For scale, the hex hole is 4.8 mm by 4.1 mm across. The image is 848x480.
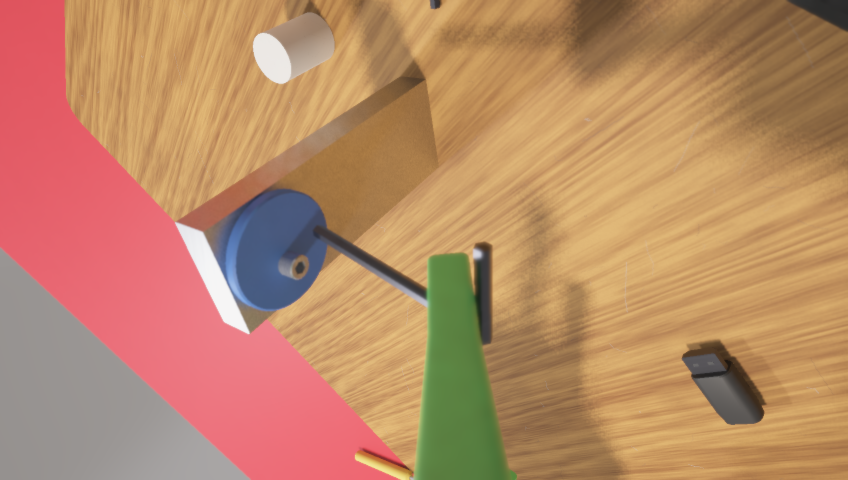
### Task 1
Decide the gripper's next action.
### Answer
Swing the held hex key's back end 10 deg toward the top of the picture and 8 deg further from the camera, pivoting on its leading end. Turn it 5 deg anticlockwise, as seen from its back end. Move the held hex key 12.5 mm toward the bottom of the picture and 9.4 mm further from the camera. Then push it straight in.
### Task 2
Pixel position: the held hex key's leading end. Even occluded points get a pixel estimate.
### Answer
(317, 230)
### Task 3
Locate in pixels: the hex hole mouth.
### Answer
(300, 267)
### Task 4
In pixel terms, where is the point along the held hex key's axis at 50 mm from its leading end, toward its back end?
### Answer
(434, 302)
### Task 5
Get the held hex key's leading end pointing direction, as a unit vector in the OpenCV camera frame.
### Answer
[-0.68, -0.36, 0.64]
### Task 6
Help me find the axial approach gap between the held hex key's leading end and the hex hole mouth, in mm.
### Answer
9.9 mm
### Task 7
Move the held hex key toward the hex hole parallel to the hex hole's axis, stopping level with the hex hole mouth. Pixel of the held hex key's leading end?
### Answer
(294, 223)
